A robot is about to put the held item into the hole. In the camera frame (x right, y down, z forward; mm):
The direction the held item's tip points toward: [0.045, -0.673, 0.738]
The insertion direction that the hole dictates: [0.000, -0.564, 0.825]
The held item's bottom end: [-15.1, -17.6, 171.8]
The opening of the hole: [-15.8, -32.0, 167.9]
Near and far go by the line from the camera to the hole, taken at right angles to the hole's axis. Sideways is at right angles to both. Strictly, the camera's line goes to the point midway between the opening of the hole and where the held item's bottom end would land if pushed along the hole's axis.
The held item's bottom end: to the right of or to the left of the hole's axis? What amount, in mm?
4 mm right
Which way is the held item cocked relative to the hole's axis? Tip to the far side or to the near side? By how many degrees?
8° to the near side
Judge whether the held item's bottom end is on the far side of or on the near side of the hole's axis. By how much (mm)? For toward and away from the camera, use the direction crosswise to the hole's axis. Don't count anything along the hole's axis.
14 mm to the far side
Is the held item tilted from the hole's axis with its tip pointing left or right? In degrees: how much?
1° right
